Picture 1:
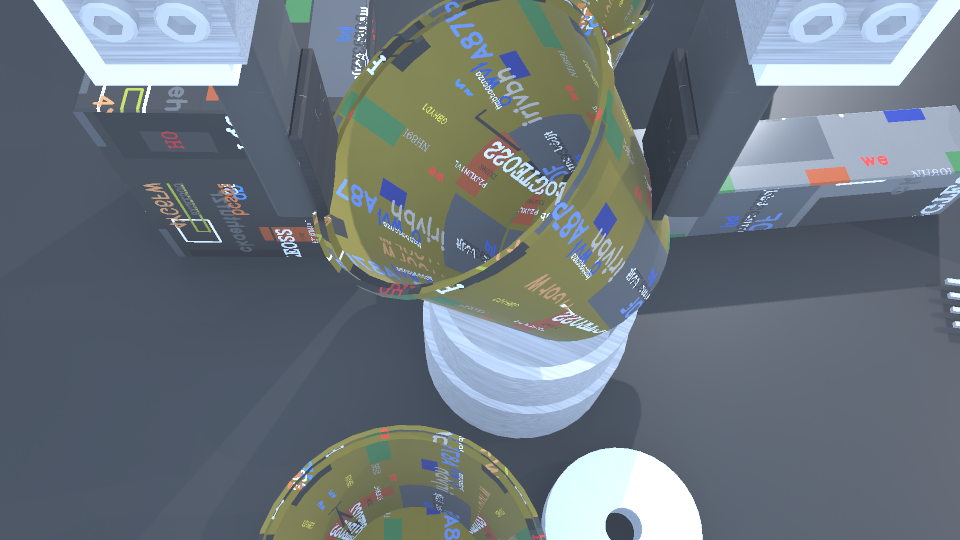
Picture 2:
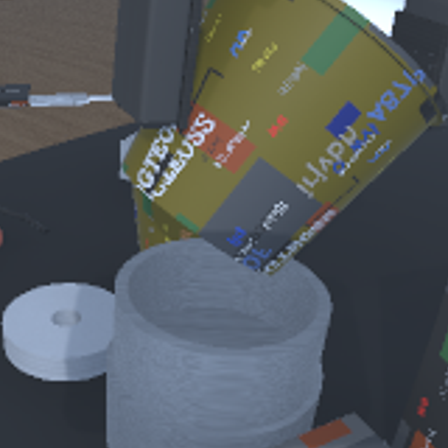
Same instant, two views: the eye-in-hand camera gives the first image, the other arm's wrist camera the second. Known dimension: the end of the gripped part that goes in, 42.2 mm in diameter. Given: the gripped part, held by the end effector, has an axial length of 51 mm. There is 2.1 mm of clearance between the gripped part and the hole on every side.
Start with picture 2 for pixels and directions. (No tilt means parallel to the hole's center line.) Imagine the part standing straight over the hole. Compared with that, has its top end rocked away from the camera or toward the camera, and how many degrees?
Away from the camera, 18 degrees.

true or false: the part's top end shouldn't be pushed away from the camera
true

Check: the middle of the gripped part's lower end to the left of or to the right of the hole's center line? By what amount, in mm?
Left, 8 mm

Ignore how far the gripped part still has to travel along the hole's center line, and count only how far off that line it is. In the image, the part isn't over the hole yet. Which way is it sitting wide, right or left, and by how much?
Left, 8 mm

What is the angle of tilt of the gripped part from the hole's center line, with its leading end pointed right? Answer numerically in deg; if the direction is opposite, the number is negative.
-30

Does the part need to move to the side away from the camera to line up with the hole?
Yes

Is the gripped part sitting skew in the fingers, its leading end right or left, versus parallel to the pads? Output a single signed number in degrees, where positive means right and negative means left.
-33
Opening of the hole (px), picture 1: (534, 277)
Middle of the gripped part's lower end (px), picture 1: (577, 250)
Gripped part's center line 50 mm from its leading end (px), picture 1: (447, 132)
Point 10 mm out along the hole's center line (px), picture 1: (539, 259)
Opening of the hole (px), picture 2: (223, 289)
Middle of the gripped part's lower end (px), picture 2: (198, 217)
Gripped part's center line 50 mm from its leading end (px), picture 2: (333, 40)
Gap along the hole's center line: 19 mm
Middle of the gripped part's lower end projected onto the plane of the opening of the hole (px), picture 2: (191, 289)
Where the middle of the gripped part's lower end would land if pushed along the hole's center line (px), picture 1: (564, 287)
